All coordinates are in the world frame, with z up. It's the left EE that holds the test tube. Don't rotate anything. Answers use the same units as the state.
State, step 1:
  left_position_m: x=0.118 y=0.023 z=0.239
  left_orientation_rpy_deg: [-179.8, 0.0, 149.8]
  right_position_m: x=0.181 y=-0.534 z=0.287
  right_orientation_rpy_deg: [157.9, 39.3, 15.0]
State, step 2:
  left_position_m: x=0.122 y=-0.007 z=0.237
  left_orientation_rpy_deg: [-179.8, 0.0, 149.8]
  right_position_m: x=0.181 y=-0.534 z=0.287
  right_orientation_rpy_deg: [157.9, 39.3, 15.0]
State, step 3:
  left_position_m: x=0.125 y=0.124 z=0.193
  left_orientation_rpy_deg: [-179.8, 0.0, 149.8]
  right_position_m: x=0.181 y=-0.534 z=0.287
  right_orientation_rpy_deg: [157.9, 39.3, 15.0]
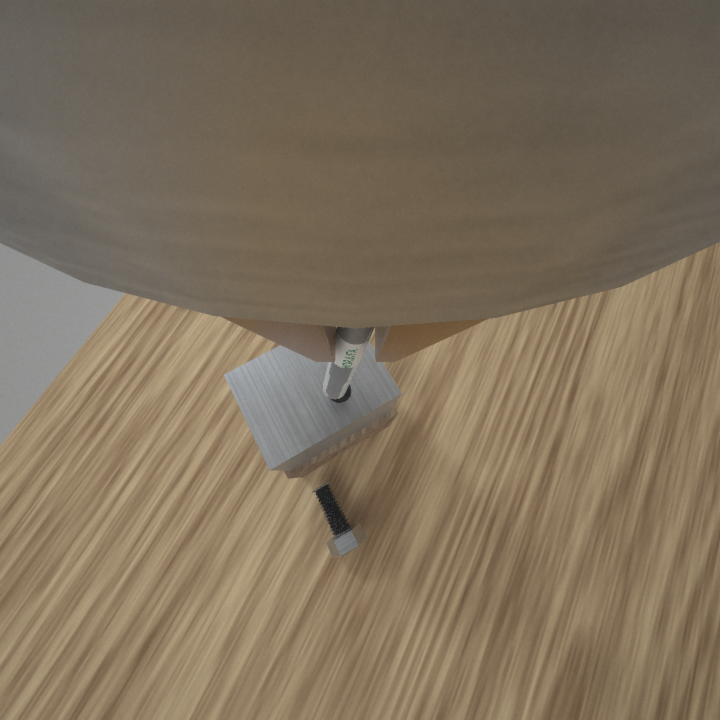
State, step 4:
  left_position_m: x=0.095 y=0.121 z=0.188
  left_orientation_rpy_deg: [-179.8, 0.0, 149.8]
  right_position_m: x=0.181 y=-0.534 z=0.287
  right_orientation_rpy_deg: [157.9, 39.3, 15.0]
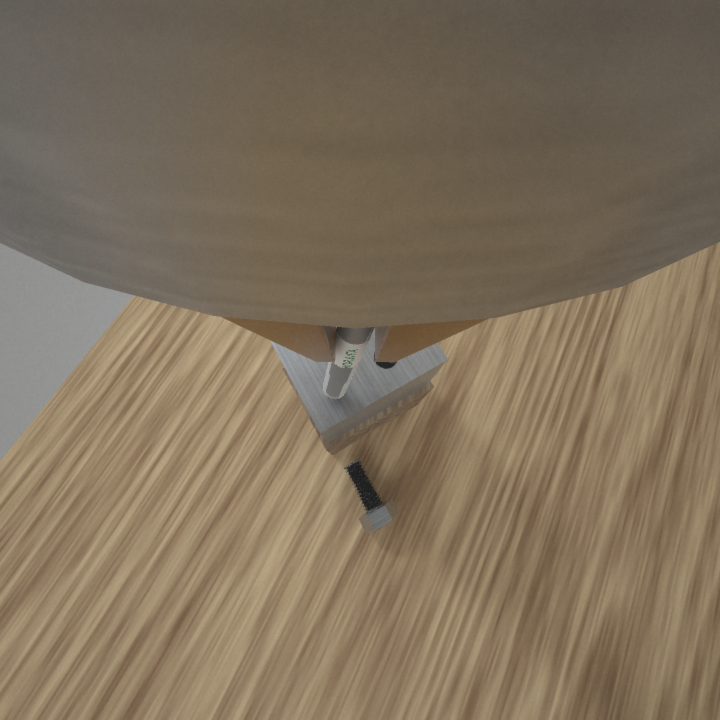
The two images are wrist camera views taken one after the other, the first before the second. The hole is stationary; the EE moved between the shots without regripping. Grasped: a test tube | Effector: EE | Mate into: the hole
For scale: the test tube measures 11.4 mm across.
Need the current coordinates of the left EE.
x=0.095 y=0.121 z=0.188
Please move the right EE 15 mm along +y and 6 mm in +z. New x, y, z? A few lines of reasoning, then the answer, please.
Now at x=0.181 y=-0.534 z=0.287
Move by x=0.000 y=0.015 z=0.006
x: 0.181 + 0.000 = 0.181
y: -0.534 + 0.015 = -0.519
z: 0.287 + 0.006 = 0.293
Answer: x=0.181 y=-0.519 z=0.293
